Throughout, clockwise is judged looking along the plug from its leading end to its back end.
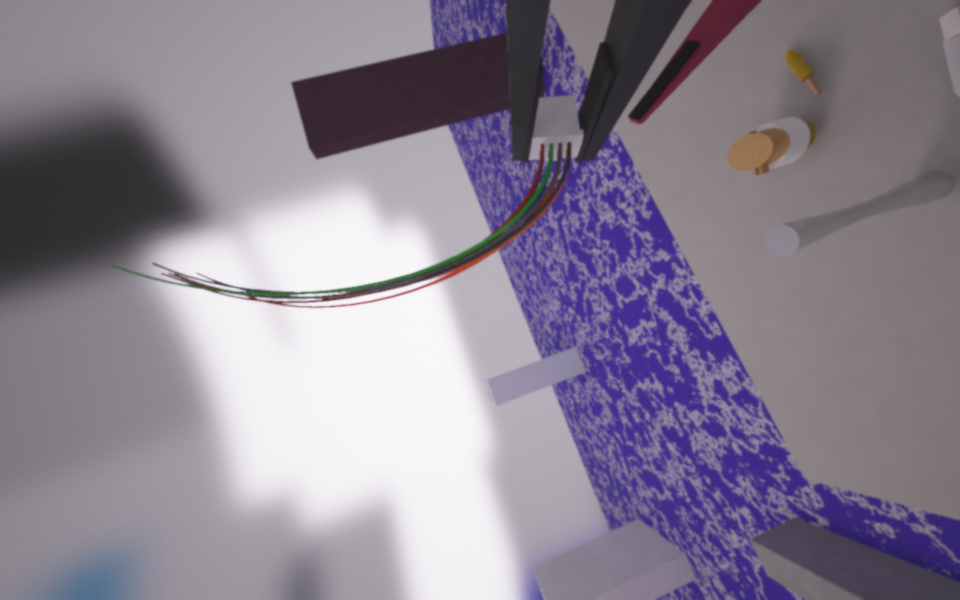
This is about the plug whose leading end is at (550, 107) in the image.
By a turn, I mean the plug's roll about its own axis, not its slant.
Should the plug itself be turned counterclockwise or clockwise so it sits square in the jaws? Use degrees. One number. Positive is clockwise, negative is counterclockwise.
-4.3
